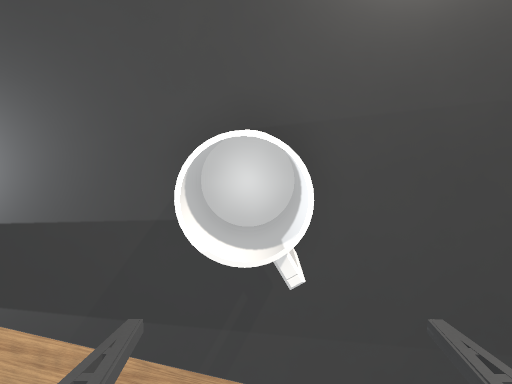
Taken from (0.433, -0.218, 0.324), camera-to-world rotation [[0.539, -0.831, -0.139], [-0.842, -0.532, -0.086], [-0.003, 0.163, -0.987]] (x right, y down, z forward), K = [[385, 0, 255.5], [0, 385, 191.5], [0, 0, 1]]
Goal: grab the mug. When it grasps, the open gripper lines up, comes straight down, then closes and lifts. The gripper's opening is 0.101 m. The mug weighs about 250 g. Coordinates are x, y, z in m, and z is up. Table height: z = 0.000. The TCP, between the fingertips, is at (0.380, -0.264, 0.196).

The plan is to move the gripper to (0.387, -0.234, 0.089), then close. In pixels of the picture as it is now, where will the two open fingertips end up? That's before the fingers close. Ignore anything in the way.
(158, 205) and (320, 205)

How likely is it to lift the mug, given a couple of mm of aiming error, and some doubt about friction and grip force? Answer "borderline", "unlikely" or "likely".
likely

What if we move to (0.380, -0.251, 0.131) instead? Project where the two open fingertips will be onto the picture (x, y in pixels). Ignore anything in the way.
(159, 250) and (353, 250)

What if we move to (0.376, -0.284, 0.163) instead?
(200, 317) and (426, 318)

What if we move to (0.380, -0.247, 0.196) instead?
(101, 301) and (388, 301)

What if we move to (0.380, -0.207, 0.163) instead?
(49, 219) and (286, 219)

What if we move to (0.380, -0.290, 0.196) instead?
(205, 361) and (484, 361)

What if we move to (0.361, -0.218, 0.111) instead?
(100, 235) and (277, 235)

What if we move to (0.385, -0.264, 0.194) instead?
(153, 312) and (434, 312)
